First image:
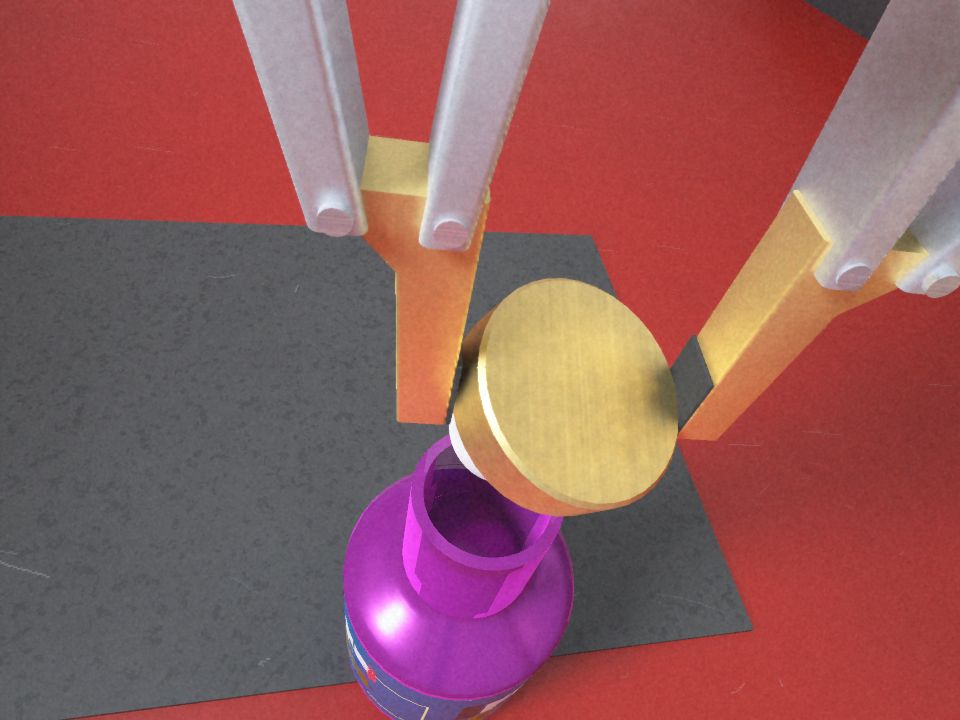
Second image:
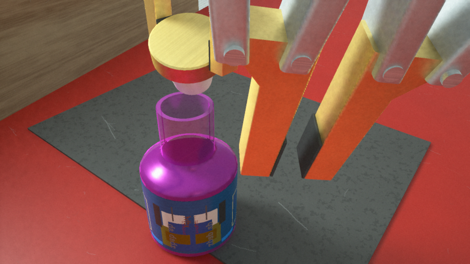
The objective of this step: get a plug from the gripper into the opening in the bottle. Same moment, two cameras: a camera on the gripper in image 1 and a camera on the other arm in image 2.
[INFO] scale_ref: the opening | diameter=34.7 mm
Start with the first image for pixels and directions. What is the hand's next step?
Tilt the plug's rear end 22° to the left and 12° further from the camera, pivoting on its lower end. Move the plug 3.3 mm to the right and 8.1 mm nearer to the camera. Then push it straight in.
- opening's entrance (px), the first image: [488, 493]
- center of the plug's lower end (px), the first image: [497, 430]
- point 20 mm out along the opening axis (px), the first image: [502, 454]
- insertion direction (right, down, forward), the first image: [-0.16, 0.63, 0.76]
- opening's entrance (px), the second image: [185, 105]
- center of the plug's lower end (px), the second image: [192, 79]
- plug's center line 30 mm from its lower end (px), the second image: [188, 49]
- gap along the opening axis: 17.0 mm
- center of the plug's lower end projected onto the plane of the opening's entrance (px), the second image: [194, 100]
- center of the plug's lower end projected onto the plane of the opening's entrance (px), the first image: [485, 463]
